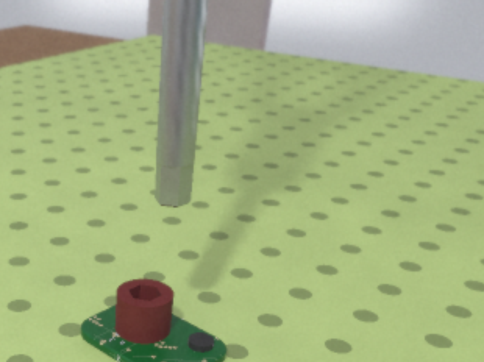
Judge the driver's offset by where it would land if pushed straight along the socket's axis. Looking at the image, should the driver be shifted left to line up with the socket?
Yes
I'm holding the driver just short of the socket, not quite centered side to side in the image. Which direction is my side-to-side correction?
Leftward.
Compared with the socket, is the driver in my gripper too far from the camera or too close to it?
It's too close to the camera.
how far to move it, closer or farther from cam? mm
farther, 5 mm
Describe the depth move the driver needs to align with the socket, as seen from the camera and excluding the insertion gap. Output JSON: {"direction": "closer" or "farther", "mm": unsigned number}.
{"direction": "farther", "mm": 5}
